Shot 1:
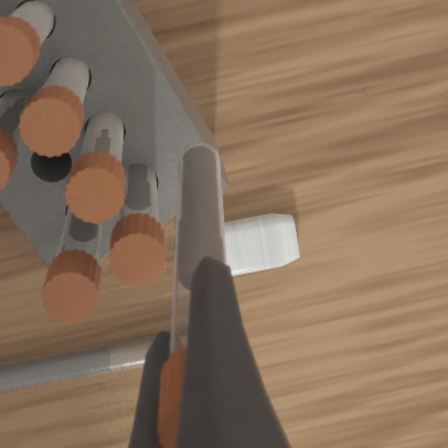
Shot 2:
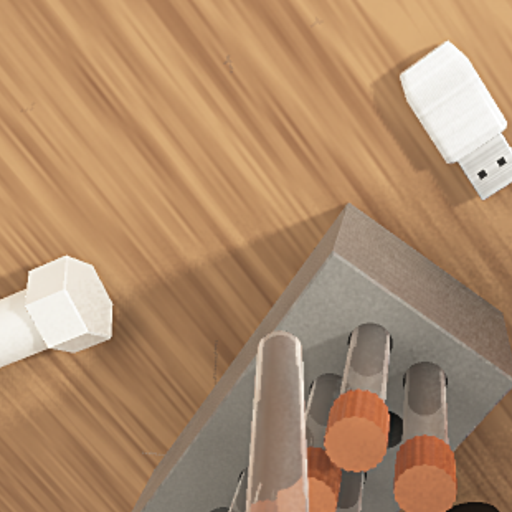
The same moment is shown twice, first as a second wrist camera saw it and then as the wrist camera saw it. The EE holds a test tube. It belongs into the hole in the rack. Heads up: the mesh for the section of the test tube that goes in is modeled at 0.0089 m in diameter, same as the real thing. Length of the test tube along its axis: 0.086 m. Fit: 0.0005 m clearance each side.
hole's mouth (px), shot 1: (51, 163)
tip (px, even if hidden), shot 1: (199, 159)
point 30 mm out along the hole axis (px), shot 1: (37, 204)
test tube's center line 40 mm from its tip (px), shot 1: (200, 251)
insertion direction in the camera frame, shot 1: [-0.05, -0.31, 0.95]
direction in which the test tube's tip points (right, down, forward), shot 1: [0.01, -0.43, 0.91]
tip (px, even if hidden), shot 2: (279, 349)
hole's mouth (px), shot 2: (384, 429)
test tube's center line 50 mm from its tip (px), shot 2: (277, 477)
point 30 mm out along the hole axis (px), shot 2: (378, 497)
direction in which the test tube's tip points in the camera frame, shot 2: [0.01, -0.43, 0.91]
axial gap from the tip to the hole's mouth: 22 mm
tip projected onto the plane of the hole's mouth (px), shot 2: (294, 311)
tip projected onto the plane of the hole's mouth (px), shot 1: (193, 132)
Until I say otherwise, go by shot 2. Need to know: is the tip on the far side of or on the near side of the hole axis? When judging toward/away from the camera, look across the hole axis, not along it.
near side
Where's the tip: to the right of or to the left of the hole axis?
left
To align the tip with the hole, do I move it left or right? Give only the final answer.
right
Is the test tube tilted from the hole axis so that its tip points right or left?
left
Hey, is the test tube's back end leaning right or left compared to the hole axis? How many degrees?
right, 8 degrees
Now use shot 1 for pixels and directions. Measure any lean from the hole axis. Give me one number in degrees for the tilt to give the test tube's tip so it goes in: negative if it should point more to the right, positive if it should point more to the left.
+3°
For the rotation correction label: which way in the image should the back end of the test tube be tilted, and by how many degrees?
Right, 3°
